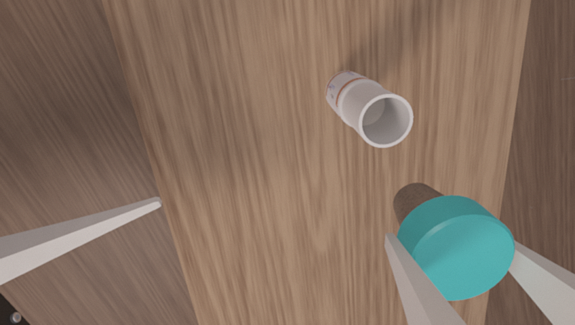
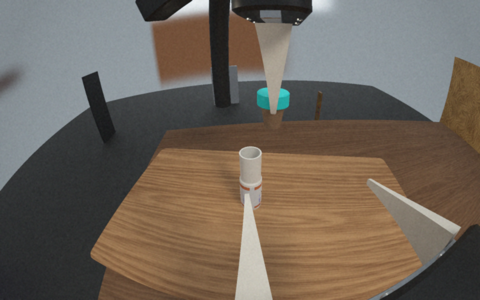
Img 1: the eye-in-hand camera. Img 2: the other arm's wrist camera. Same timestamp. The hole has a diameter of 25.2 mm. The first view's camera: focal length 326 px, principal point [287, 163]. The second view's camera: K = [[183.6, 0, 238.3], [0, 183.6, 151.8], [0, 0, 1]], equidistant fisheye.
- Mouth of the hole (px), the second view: [250, 152]
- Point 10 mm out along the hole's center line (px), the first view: [392, 126]
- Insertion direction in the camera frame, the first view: [-0.05, -0.37, 0.93]
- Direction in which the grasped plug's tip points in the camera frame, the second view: [0.05, 0.81, 0.58]
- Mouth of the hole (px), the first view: [385, 121]
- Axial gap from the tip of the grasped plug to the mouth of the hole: 39.5 mm
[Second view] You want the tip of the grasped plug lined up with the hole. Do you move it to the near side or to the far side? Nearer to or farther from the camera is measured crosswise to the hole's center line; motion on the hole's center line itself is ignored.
Far side
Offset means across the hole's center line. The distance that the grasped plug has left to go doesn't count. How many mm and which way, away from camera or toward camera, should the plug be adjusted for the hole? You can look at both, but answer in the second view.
2.3 mm away from the camera.
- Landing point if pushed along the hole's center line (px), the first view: [384, 167]
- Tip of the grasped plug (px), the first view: [413, 201]
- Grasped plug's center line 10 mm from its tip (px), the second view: [272, 117]
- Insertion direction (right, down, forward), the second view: [0.05, 0.82, 0.57]
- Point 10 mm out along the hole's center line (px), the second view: [250, 146]
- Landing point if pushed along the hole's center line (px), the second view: [270, 154]
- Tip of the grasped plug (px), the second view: [272, 125]
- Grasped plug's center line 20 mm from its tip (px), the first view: [434, 226]
